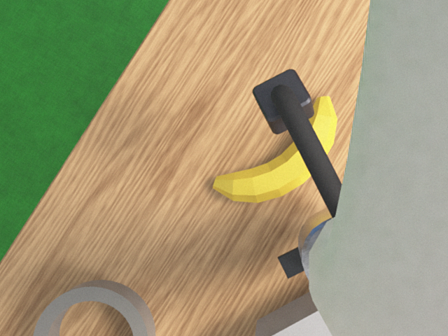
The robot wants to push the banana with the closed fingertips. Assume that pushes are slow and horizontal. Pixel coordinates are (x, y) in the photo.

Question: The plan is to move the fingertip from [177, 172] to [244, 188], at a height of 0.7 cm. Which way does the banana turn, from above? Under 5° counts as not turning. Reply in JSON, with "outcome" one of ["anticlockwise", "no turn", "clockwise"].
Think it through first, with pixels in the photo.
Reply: In the photo, it goes mostly right.
The center of mass is at [286, 161].
The push's line passes below the center of mass.
Pushing right, below the center of mass, turns it counterclockwise.
Answer: {"outcome": "anticlockwise"}
